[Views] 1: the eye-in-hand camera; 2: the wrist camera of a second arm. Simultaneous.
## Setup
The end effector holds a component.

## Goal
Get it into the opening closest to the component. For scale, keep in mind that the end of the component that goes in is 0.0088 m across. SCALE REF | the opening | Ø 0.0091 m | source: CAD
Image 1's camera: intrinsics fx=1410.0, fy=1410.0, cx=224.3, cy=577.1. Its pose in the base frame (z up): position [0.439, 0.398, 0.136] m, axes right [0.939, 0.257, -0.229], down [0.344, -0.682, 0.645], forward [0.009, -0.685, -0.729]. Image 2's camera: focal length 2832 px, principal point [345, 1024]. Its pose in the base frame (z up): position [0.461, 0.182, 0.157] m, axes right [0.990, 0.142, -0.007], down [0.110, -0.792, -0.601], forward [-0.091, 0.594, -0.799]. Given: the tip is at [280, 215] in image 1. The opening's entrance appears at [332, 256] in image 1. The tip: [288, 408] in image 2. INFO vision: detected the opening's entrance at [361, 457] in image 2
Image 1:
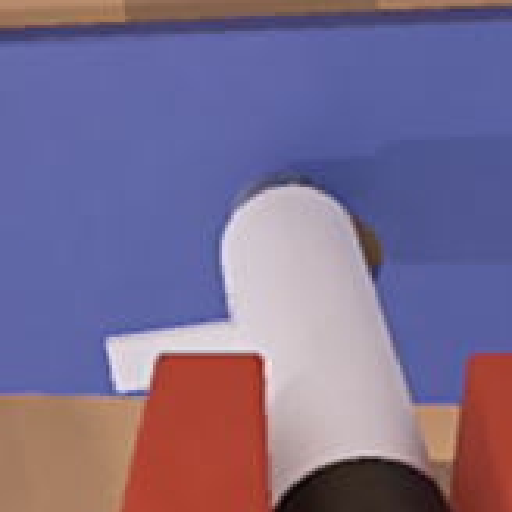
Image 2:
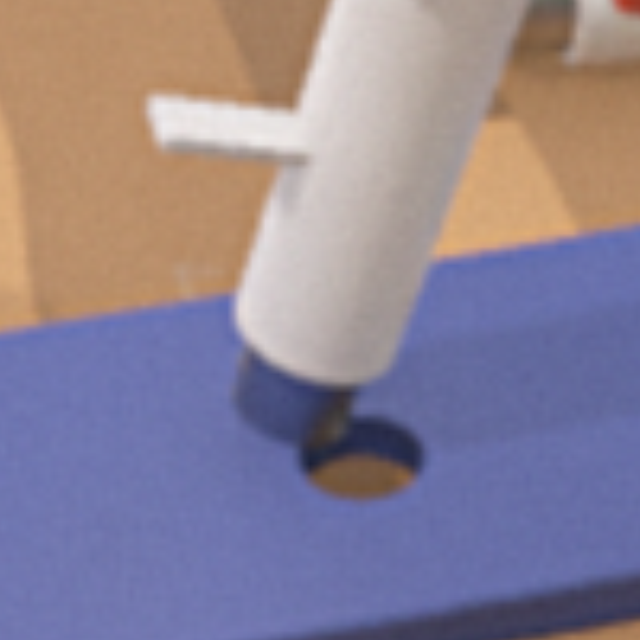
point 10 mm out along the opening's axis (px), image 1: [312, 311]
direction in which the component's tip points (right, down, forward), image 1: [-0.08, -0.63, 0.77]
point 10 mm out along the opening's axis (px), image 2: [361, 345]
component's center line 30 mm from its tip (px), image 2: [417, 37]
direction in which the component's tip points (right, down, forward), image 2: [-0.29, 0.63, 0.72]
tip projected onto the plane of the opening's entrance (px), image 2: [288, 423]
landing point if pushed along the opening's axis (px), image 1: [283, 208]

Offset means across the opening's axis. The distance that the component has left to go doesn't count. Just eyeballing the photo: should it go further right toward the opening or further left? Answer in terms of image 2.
It should go further right.

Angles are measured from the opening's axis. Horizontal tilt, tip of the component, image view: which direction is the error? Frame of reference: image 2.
Left

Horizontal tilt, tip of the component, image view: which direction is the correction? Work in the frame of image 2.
Right

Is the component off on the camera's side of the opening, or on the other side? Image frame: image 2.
the other side

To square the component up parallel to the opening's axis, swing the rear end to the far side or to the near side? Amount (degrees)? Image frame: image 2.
near side, 4°

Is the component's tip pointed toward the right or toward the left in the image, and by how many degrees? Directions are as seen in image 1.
Toward the left, 16°
